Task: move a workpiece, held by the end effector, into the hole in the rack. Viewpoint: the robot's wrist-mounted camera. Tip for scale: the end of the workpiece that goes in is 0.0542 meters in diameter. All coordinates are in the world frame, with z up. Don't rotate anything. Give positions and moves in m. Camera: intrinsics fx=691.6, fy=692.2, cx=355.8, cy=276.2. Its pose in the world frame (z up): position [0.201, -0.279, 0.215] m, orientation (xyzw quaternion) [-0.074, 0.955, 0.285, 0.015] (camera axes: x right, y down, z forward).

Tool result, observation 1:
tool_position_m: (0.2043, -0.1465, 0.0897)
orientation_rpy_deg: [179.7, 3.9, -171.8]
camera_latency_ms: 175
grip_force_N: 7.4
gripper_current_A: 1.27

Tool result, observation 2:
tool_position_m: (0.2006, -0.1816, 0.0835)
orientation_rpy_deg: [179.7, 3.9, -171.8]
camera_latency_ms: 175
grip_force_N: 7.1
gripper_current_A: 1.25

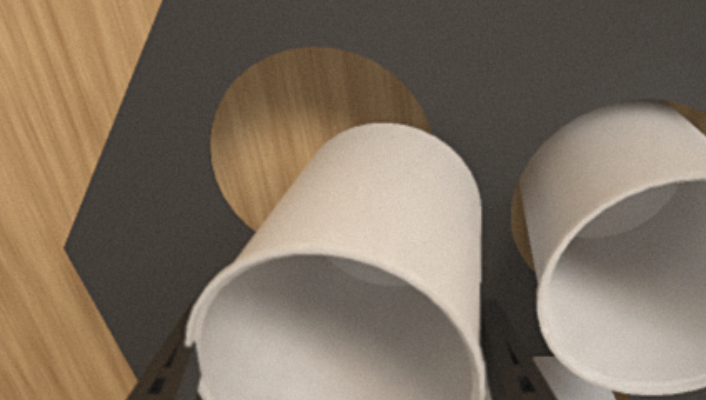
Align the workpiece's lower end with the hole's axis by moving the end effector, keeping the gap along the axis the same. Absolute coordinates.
(0.2221, -0.1921, 0.0835)

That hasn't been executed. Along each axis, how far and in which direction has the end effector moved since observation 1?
(-0.0037, -0.0351, -0.0062)

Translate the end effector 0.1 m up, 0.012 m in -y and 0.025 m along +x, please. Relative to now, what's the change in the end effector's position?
(0.0250, -0.0120, 0.1000)
